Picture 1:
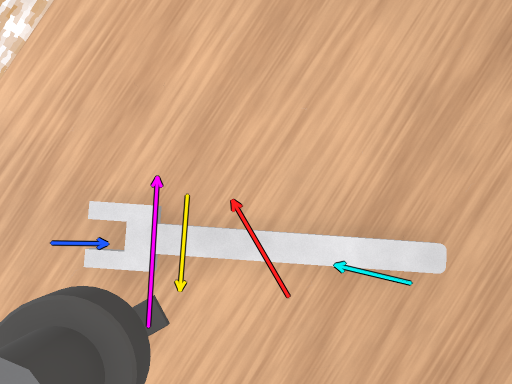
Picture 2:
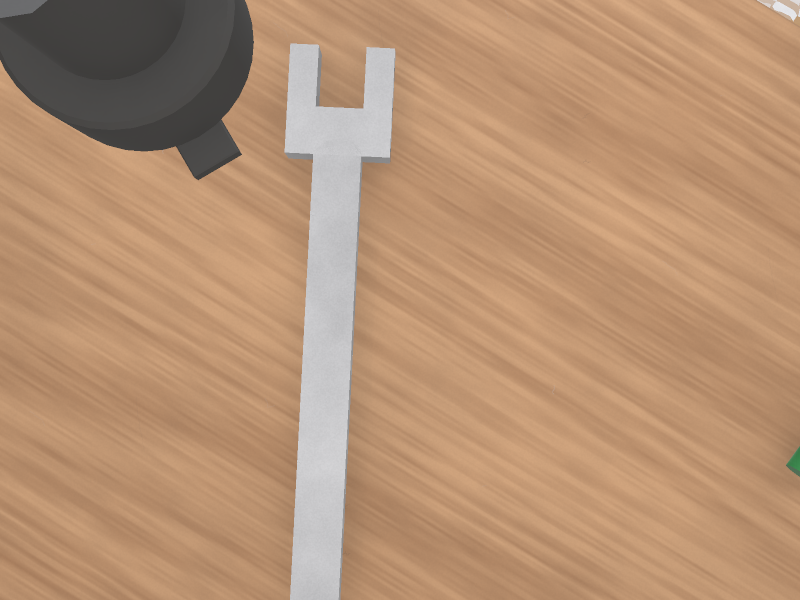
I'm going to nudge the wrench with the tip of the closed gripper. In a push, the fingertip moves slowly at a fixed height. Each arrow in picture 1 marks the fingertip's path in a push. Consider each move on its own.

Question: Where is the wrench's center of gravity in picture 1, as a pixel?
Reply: (249, 244)

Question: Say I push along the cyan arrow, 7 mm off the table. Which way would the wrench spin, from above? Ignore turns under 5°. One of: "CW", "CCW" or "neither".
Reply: neither

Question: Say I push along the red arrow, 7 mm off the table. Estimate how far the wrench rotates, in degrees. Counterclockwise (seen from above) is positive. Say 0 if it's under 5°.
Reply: 18

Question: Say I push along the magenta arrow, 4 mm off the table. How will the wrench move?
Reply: It slides, and turns clockwise by about 30° (seen from above).
